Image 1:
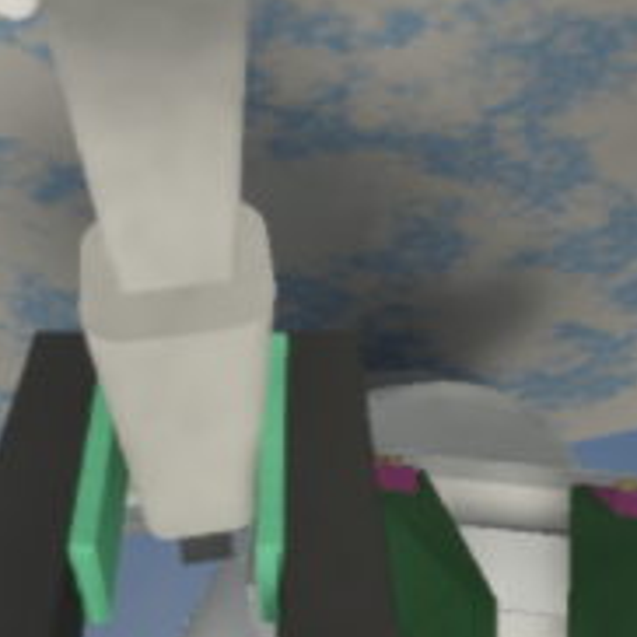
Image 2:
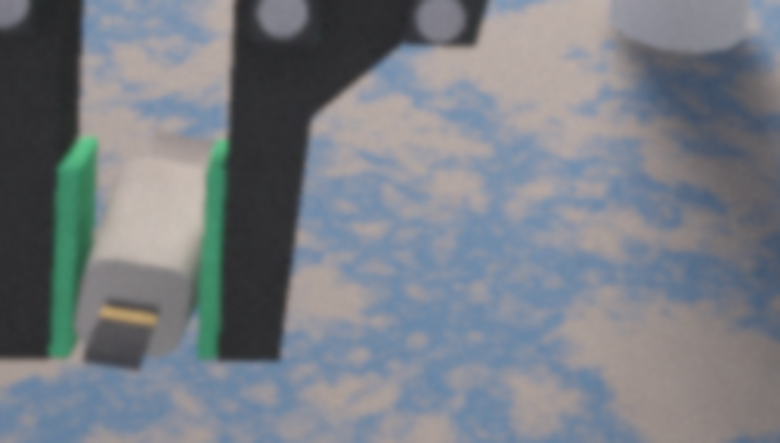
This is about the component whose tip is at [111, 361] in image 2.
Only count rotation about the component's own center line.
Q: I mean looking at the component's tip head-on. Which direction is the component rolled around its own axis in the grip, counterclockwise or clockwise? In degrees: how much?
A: Clockwise, 8.7°

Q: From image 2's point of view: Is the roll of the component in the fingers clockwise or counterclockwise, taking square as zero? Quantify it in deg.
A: Clockwise, 8.7°

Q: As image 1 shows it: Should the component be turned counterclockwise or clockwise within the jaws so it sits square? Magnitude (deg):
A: Clockwise, 8.7°
